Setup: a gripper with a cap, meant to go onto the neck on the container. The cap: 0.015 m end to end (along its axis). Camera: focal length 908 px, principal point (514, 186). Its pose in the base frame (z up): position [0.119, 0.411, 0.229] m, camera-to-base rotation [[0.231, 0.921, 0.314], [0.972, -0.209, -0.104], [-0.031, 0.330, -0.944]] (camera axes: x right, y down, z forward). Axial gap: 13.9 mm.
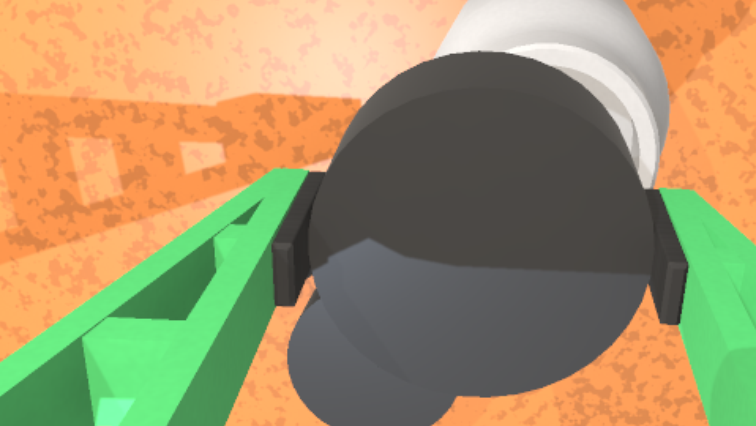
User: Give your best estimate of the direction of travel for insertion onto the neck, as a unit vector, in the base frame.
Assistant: [0.00, 0.00, -1.00]
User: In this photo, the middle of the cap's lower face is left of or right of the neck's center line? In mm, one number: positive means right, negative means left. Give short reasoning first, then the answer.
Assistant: Leading end at (484, 198), neck at (545, 157)
Gap along the axis ≈ 13.9 mm
Pushed straight on, it lands at (490, 164)
Its miss has a component of 54.7 px left
Scale that way ≈ 7.13 px/mm
Offset = 54.7 / 7.13 = 7.7 mm
So: -7.7
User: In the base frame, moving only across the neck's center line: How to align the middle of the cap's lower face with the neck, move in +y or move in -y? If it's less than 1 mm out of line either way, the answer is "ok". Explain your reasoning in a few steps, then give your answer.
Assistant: Move right ≈ 7.7 mm, along [0.31, 0.95, 0.00]
Move away from the camera ≈ -1.8 mm, along [0.95, -0.31, 0.00]
y: 7.7 × 0.95 + -1.8 × -0.31 = 7.9 mm
So: +y
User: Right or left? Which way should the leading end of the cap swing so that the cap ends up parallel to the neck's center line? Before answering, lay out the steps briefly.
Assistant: Leading end at (484, 198)
10 mm back along its center line: (482, 232)
If it were straight, that would be at (478, 228)
The difference has a component of 4.4 px right
At about 8.62 px/mm, that's 4.4 / 8.62 = 0.5 mm
Its tail end leans asin(0.5 / 10) = 3° that way, so its leading end points left
So: Right
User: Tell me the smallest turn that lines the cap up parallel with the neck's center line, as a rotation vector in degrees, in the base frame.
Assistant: [2, -4, 0]
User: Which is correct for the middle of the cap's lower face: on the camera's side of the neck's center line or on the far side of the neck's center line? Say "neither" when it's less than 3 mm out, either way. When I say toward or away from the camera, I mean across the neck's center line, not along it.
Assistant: neither
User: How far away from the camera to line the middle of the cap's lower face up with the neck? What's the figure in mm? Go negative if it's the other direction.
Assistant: -1.8
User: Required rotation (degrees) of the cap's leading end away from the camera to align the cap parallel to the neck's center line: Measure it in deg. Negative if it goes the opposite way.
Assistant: 3
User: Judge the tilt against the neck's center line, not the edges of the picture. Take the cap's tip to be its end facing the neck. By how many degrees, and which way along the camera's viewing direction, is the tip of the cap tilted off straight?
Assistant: 3° toward the camera
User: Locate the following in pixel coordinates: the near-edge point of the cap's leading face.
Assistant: (495, 51)
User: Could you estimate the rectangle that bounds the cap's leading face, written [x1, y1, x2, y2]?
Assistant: [333, 50, 635, 328]
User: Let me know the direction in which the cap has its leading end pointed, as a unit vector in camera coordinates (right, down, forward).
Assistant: [-0.02, -0.39, 0.92]
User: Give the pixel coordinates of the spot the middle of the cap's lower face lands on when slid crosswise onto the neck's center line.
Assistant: (545, 190)
